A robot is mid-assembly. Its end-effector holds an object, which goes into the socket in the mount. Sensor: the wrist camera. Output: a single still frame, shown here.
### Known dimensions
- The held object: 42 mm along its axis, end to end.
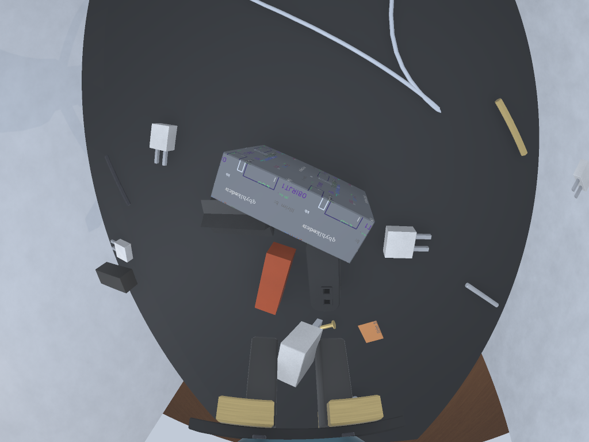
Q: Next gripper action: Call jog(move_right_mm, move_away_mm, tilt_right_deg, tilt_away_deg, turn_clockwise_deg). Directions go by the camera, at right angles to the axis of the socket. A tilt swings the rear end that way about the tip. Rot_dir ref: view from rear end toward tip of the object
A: jog(3.0, 19.0, 14, 15, -12)
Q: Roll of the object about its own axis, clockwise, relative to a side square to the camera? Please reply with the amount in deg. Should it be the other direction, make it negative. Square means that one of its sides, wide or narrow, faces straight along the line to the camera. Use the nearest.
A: -17
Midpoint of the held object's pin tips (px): (317, 329)
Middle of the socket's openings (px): (326, 297)
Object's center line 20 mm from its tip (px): (305, 345)
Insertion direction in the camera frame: [0.21, -0.35, 0.91]
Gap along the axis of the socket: 57 mm
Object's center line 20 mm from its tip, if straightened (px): (312, 353)
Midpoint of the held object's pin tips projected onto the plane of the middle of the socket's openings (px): (326, 279)
